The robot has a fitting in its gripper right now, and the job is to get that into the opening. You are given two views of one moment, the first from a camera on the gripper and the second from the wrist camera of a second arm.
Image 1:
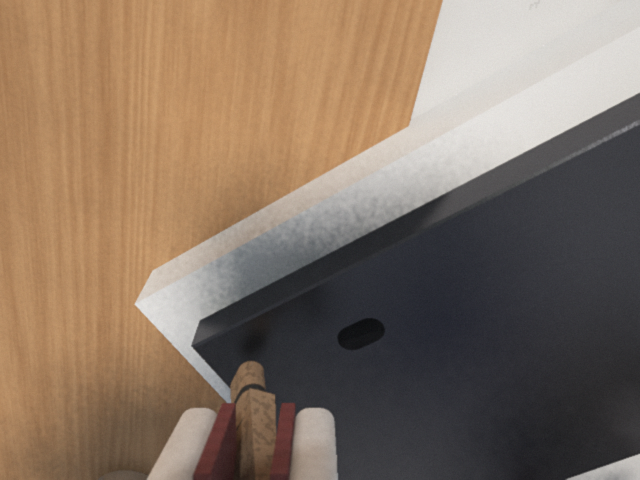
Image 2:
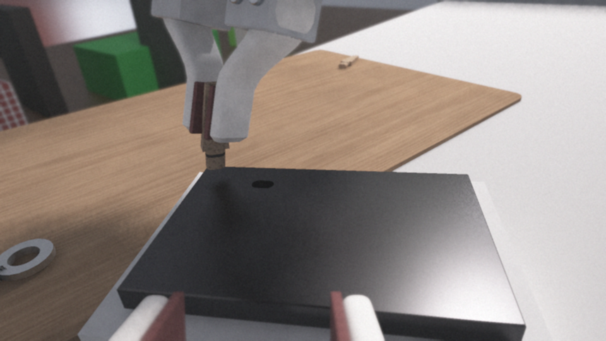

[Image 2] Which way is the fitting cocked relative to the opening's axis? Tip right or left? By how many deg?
Left, 8°
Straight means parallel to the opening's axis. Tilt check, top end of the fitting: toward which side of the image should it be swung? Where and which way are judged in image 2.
Left
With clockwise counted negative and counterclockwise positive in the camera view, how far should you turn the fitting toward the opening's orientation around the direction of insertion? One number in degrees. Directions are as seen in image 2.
-32°
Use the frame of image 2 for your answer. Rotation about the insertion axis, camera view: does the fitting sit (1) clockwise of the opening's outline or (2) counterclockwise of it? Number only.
2
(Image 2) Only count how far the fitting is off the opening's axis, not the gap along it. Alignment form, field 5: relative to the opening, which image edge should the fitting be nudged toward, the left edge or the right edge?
Right edge
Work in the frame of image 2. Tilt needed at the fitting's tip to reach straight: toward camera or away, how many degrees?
Toward, 7°
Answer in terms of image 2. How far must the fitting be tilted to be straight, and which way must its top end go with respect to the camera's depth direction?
7 degrees, top end away from the camera
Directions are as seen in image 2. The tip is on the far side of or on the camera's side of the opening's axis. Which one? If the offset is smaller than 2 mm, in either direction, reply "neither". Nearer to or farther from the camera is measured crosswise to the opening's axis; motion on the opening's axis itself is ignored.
Far side
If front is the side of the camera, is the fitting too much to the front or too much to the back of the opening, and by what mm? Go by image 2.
Too much to the back, 11 mm.
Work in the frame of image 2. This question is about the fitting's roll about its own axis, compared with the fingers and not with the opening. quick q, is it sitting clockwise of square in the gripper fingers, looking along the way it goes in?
yes
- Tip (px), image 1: (246, 377)
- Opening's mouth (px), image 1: (360, 334)
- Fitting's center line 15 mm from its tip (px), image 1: (252, 451)
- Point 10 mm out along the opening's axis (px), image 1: (365, 377)
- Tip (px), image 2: (215, 166)
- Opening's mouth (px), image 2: (262, 184)
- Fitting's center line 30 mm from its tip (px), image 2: (213, 91)
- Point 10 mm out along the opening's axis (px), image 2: (259, 159)
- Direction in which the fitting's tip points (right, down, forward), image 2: [-0.10, 0.81, 0.58]
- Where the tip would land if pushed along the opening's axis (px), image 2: (217, 175)
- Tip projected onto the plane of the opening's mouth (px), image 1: (249, 360)
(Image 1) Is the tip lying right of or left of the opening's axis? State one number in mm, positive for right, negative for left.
-18
